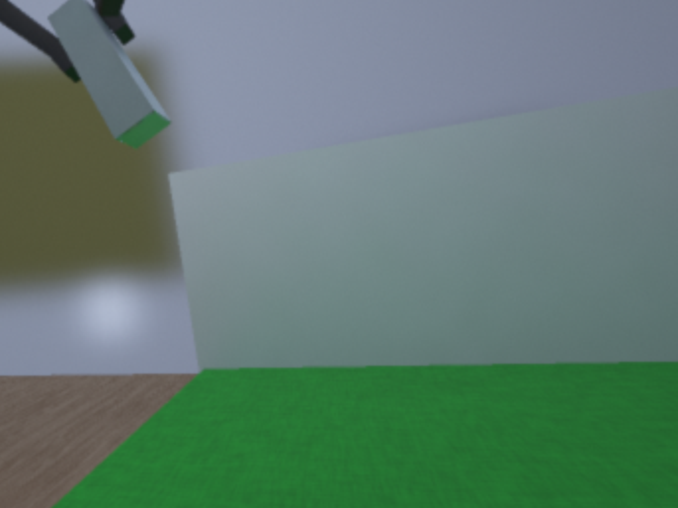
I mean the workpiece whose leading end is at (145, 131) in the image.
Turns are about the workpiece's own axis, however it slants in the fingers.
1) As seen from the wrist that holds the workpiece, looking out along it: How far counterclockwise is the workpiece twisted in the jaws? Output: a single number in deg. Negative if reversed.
-5.7
